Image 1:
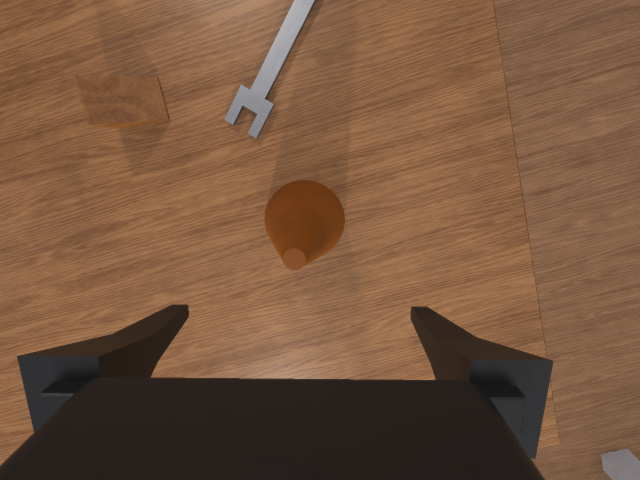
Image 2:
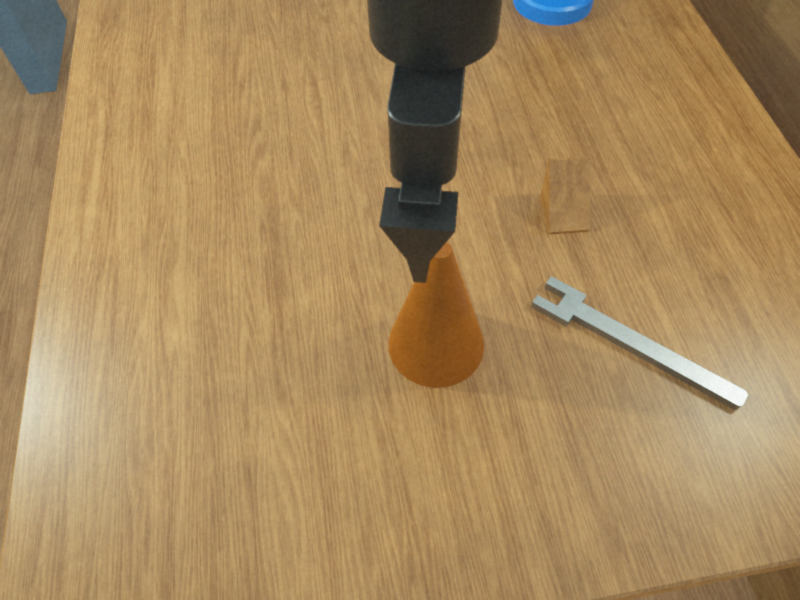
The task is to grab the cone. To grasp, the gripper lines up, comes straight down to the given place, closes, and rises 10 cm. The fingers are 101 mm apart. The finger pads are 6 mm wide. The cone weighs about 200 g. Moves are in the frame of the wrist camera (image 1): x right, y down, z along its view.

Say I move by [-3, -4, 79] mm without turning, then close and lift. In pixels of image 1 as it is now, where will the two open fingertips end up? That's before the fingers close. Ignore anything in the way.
[227, 281] and [376, 283]

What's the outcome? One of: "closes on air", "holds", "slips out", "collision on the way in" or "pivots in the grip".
closes on air
